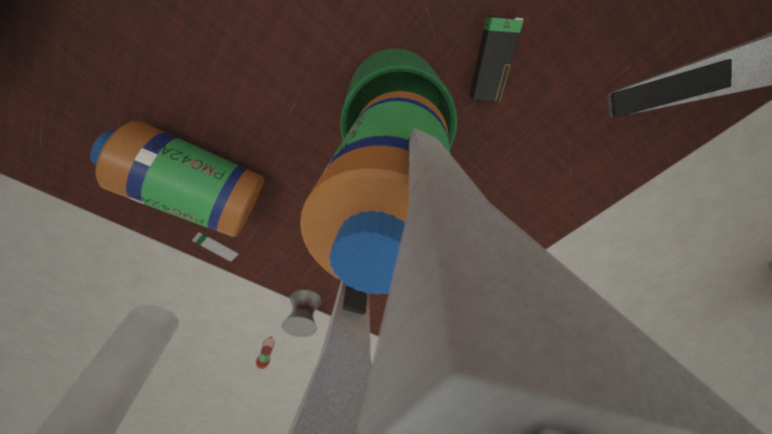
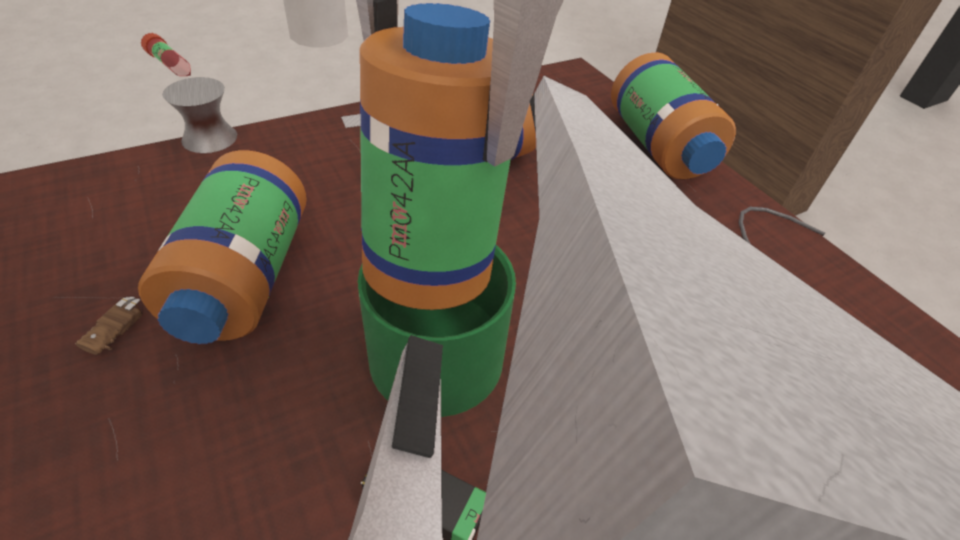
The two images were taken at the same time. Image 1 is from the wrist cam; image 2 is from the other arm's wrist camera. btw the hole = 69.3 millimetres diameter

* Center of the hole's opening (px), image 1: (398, 129)
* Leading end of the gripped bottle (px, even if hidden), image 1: (400, 139)
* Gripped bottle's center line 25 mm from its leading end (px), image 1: (396, 155)
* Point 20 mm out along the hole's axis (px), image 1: (400, 141)
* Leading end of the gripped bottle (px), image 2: (427, 269)
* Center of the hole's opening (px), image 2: (437, 277)
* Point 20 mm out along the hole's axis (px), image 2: (438, 247)
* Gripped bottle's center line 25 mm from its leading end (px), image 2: (430, 226)
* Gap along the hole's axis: 4.4 mm
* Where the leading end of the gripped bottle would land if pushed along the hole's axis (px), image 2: (427, 275)
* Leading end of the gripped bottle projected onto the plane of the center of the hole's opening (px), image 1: (400, 137)
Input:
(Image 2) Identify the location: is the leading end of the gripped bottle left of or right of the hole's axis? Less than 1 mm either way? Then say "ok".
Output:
Left
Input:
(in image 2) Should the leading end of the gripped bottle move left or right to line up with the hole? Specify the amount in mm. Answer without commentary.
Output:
5.1 mm right
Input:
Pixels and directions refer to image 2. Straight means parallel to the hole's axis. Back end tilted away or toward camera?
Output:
away
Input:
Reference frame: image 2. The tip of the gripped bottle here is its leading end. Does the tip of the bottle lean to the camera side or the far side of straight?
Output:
It leans to the camera side, by 7.7°.
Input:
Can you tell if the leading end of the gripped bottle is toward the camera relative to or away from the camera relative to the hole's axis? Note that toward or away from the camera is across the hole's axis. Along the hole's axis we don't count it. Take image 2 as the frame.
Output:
Away
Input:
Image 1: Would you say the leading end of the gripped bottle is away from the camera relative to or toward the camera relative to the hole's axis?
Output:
Away
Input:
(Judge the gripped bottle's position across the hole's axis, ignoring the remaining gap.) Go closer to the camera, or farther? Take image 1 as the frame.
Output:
Closer.
